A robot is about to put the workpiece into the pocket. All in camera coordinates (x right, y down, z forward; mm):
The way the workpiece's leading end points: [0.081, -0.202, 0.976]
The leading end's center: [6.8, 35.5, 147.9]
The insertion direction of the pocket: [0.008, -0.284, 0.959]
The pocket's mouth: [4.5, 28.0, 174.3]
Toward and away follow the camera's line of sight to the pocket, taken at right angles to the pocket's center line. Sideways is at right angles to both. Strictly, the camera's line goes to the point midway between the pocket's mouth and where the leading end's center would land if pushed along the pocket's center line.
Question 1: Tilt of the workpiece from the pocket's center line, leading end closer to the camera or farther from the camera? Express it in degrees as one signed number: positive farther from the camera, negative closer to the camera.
+5
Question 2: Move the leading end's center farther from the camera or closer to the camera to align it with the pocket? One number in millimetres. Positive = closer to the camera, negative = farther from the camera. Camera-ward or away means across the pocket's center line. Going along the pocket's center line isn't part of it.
-0.1
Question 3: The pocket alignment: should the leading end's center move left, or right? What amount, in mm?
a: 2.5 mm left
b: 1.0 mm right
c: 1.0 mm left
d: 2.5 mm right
a
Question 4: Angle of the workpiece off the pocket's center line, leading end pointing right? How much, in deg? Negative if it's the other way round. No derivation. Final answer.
+4
